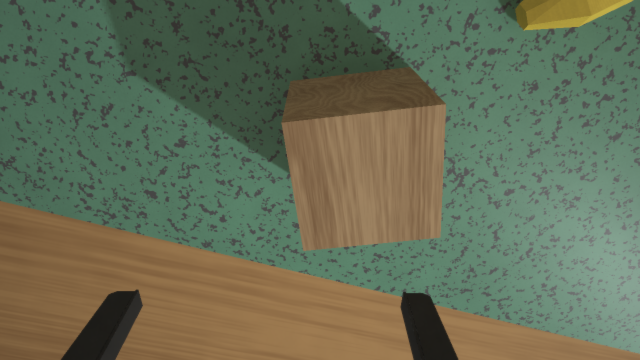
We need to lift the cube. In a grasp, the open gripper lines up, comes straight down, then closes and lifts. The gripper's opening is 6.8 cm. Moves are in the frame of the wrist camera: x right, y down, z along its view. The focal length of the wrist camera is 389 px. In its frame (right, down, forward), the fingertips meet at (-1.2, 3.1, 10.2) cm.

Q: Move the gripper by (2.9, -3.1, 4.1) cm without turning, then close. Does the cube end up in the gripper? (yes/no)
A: yes
